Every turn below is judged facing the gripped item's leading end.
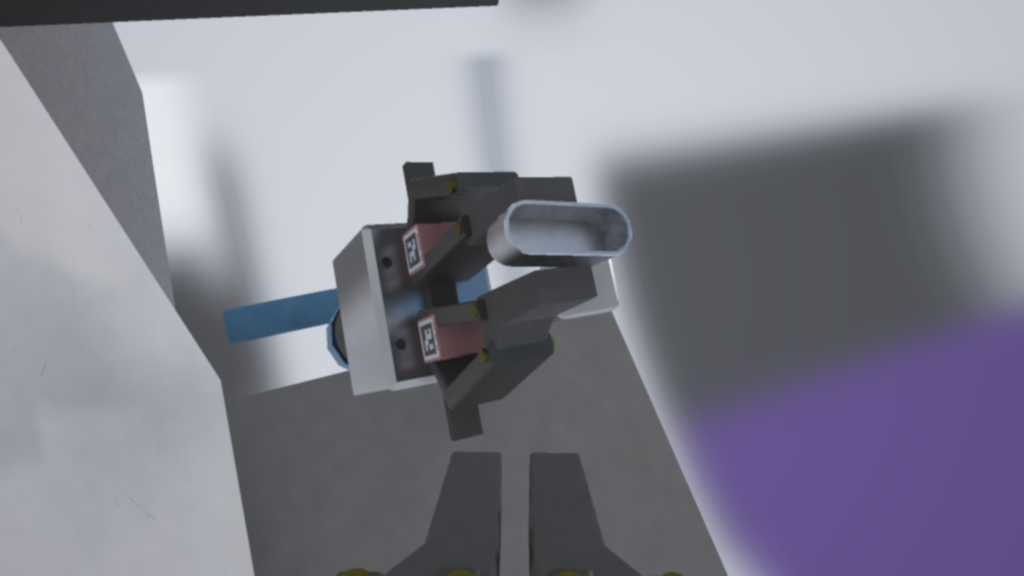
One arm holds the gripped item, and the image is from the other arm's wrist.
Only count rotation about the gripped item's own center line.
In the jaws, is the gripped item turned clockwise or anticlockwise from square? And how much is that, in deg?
Clockwise, 8°
